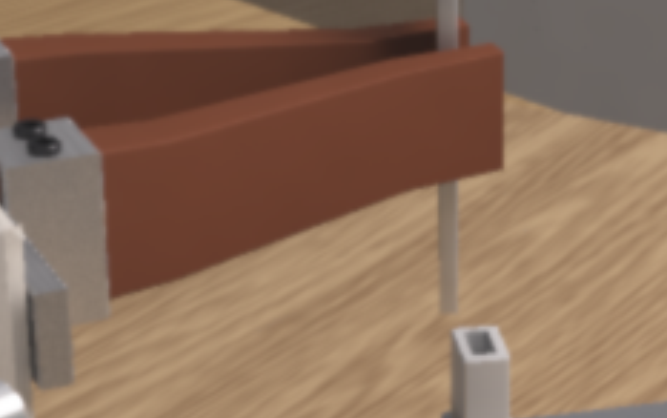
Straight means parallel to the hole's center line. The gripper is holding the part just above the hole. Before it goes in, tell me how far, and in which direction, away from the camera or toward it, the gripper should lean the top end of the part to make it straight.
2.0 degrees, toward the camera
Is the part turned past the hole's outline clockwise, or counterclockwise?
clockwise
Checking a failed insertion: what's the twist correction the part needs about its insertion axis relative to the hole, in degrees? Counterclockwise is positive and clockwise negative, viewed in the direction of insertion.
10.2°
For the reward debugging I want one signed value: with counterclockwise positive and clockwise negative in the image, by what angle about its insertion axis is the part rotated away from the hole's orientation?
-10.2°
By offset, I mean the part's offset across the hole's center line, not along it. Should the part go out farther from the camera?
No
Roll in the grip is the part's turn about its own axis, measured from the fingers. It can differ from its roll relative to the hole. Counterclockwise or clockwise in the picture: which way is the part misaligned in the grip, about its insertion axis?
clockwise
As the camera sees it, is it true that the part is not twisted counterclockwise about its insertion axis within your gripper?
Yes
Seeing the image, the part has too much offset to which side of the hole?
The left
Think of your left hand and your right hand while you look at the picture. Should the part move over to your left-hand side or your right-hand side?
It should move over to the right-hand side.
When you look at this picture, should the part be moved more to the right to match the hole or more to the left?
right
